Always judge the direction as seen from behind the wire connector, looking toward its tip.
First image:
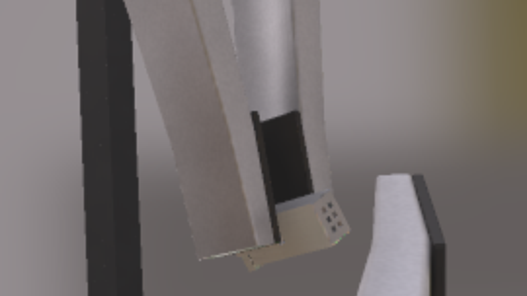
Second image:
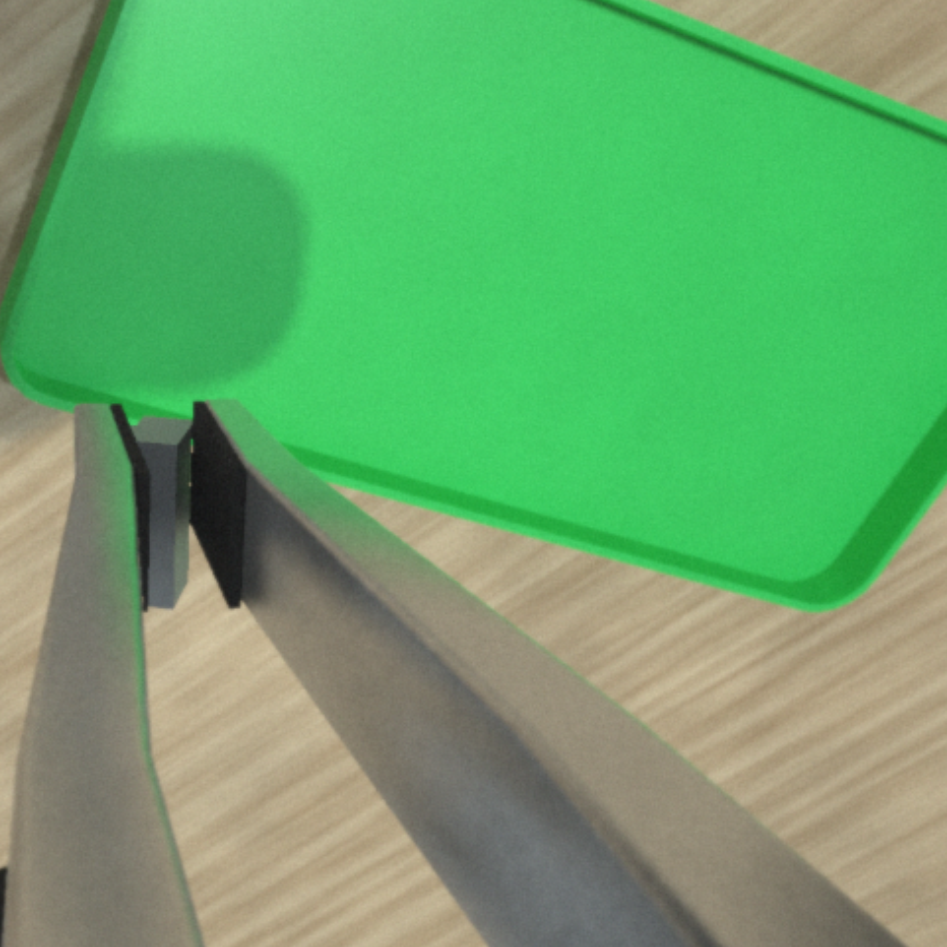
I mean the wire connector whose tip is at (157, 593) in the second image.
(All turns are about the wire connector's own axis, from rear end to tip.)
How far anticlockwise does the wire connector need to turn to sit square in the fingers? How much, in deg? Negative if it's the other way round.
23
